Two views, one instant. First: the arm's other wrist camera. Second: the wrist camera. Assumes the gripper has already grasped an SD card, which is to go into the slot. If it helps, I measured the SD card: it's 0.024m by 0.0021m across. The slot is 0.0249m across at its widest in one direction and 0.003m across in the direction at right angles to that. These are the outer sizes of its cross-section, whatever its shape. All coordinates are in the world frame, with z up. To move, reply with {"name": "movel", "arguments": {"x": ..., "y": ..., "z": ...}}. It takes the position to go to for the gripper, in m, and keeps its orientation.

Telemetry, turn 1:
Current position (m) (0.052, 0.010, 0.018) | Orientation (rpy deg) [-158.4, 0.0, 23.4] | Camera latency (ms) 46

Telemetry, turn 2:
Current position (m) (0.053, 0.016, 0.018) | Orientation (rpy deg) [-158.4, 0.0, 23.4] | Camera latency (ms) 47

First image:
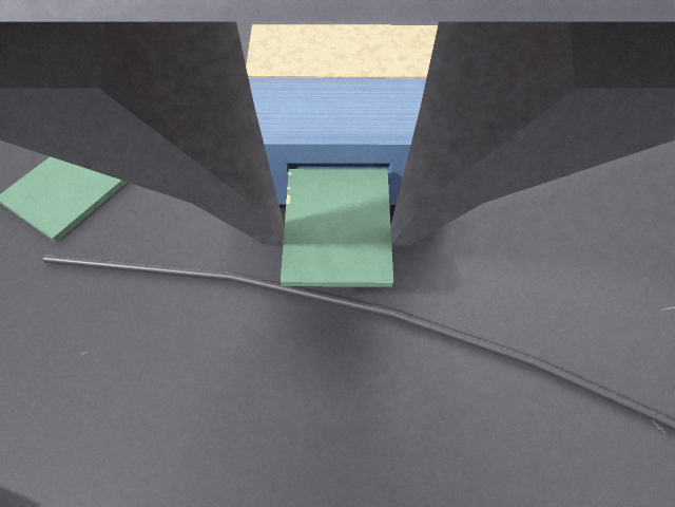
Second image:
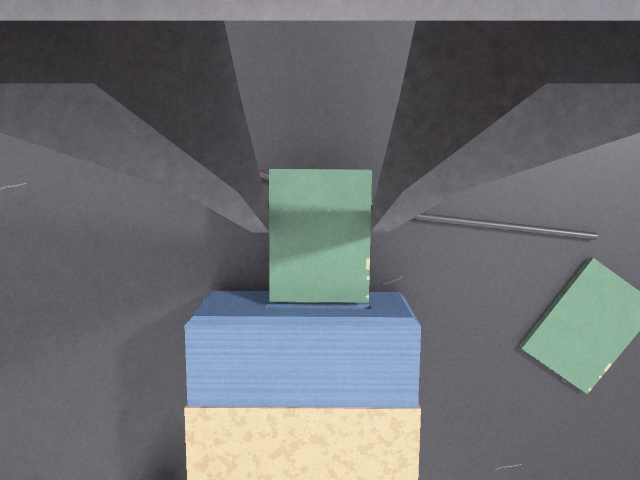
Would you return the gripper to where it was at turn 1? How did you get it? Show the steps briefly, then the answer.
Now at (0.053, 0.016, 0.018)
Move by (-0.001, -0.006, 0.000)
x: 0.053 - 0.001 = 0.052
y: 0.016 - 0.006 = 0.010
z: 0.018 + 0.000 = 0.018
Answer: {"name": "movel", "arguments": {"x": 0.052, "y": 0.010, "z": 0.018}}
